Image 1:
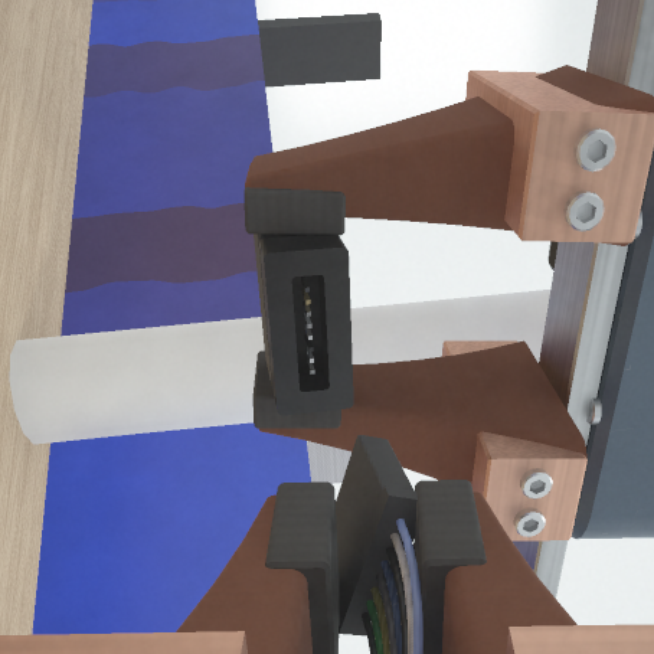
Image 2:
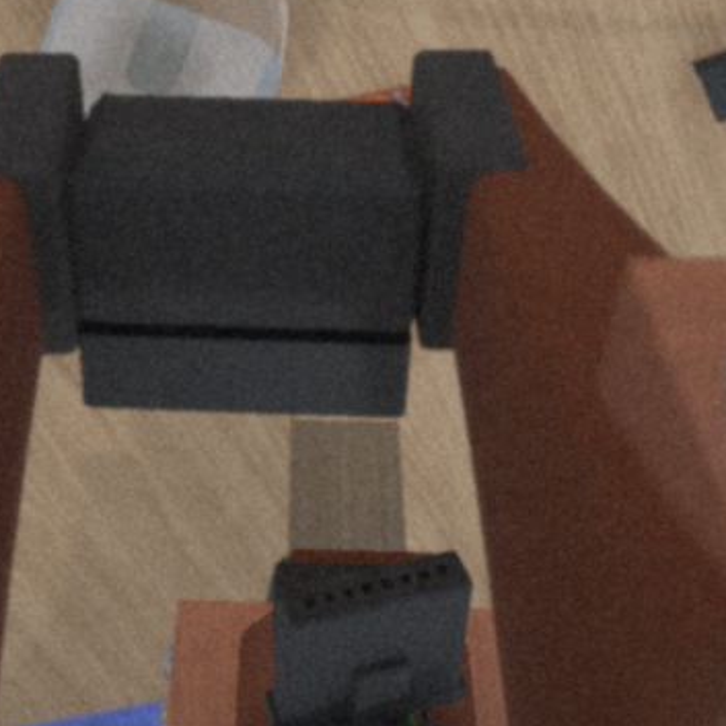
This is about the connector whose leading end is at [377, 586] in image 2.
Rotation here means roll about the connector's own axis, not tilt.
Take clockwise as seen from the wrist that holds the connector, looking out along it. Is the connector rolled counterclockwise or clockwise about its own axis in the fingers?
Clockwise
